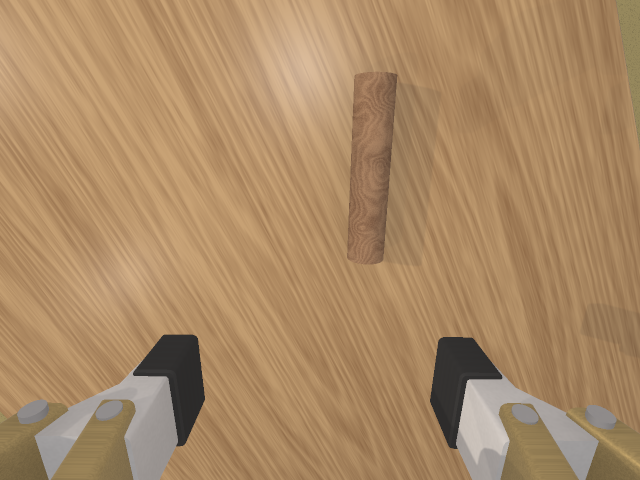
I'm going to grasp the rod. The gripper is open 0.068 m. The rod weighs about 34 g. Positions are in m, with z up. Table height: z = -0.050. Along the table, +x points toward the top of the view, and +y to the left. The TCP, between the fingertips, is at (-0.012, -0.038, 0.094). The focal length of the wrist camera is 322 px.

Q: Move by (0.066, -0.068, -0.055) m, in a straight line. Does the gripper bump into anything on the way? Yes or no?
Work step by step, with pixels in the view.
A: Path of the gripper's tip: (317, 370) to (490, 137)
Height above the table: 0.144 m to 0.088 m
Nothing is in the way.
Answer: No

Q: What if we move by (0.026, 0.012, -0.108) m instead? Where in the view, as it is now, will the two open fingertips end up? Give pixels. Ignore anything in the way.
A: (241, 208) and (356, 209)

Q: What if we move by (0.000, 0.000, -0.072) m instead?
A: (252, 272) and (385, 273)

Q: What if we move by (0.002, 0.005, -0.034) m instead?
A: (218, 307) and (392, 308)

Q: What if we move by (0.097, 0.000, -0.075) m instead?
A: (239, 60) and (398, 62)

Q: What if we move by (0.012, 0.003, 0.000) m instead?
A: (187, 333) and (427, 335)

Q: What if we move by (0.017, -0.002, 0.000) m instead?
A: (201, 318) and (445, 320)
